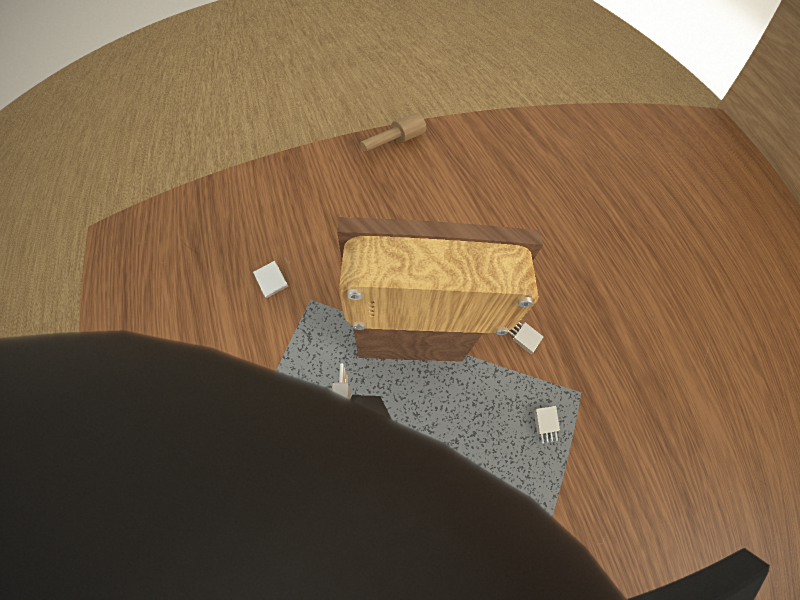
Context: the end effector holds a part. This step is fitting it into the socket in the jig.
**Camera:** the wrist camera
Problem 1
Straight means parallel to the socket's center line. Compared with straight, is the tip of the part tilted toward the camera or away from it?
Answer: The tip is tilted 5° away from the camera.
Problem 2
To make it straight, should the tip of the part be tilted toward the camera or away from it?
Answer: The tip should be tilted 5° toward the camera.
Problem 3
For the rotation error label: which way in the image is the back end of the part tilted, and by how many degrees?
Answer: Right, 3°
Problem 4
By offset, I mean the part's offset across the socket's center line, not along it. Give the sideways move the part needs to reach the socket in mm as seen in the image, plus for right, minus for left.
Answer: +7.7 mm
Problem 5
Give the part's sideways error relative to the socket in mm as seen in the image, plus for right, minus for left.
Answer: -7.7 mm
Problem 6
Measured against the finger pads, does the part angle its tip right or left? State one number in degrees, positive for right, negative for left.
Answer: -3
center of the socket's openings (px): x=371, y=309
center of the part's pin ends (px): x=343, y=370
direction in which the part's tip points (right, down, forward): [-0.03, -0.86, 0.50]
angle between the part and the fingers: 60°
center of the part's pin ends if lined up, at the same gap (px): x=368, y=371
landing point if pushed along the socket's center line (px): x=349, y=307
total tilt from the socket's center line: 5°
